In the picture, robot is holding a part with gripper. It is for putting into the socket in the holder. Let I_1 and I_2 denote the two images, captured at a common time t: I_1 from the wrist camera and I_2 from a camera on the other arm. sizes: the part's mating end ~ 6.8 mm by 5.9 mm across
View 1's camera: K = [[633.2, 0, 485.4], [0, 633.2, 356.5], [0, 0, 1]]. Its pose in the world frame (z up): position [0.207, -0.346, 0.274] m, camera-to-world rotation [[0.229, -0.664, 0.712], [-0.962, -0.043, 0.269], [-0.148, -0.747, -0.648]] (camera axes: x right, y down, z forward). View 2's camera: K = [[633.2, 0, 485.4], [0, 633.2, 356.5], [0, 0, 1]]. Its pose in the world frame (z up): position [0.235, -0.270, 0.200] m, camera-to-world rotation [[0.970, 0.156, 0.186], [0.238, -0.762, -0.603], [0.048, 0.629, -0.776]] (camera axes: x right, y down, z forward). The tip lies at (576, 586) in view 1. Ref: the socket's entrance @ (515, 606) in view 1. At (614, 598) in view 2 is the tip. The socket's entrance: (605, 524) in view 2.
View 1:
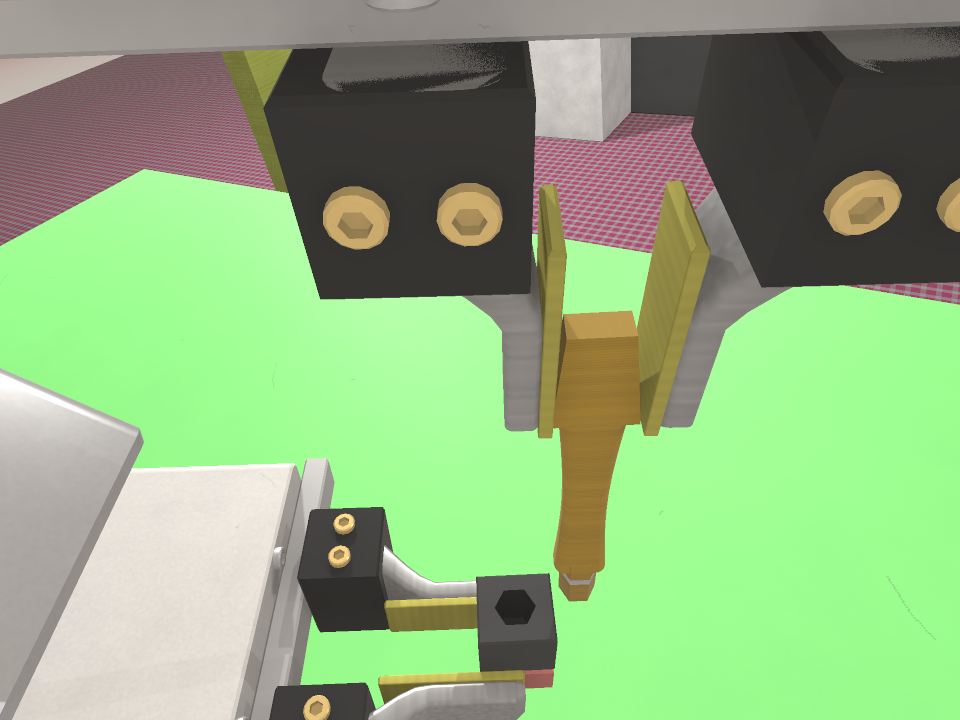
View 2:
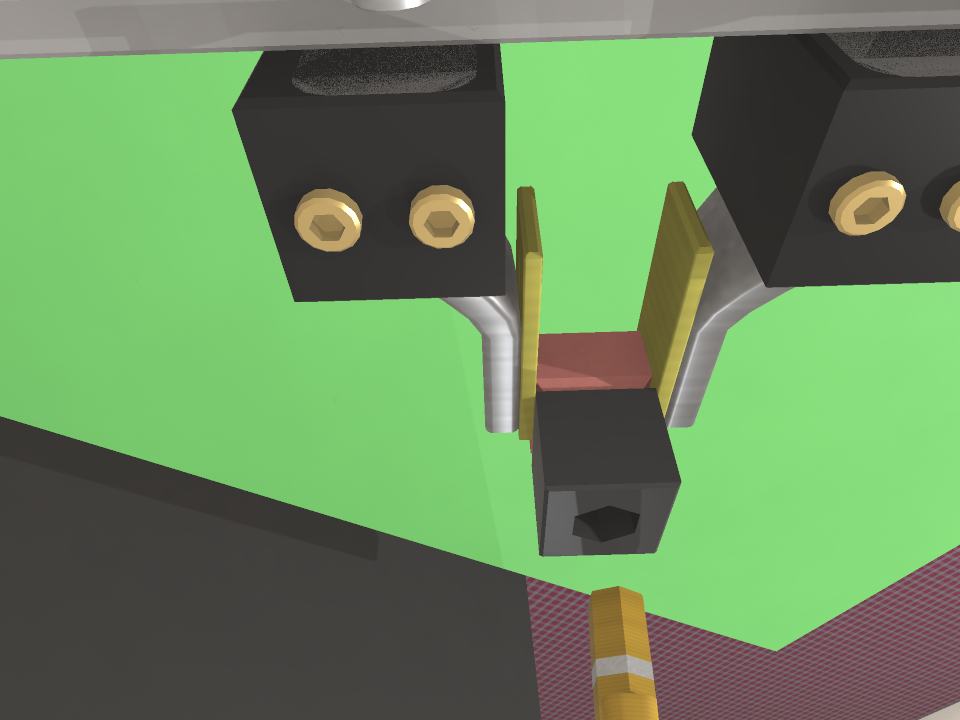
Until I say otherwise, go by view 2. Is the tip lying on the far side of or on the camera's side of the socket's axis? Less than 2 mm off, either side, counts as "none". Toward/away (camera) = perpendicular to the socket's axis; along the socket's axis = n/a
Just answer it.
Far side
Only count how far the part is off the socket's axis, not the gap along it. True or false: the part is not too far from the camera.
False
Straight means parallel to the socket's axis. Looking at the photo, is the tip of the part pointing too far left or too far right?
It's pointing too far right.
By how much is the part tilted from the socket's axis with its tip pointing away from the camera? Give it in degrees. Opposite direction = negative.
3.2
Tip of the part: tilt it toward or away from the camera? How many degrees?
Toward, 3.2°
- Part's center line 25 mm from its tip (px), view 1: (582, 521)
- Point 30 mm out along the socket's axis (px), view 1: (516, 517)
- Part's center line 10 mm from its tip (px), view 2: (623, 690)
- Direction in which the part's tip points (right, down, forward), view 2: [0.05, -0.69, 0.72]
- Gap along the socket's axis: 0.31 cm
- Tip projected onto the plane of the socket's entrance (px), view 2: (610, 573)
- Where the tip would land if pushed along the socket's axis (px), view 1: (575, 594)
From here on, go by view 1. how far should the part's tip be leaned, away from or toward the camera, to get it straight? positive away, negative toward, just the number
-4.5°
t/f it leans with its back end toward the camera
true
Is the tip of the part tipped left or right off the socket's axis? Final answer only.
Right
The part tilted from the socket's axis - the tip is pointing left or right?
Right
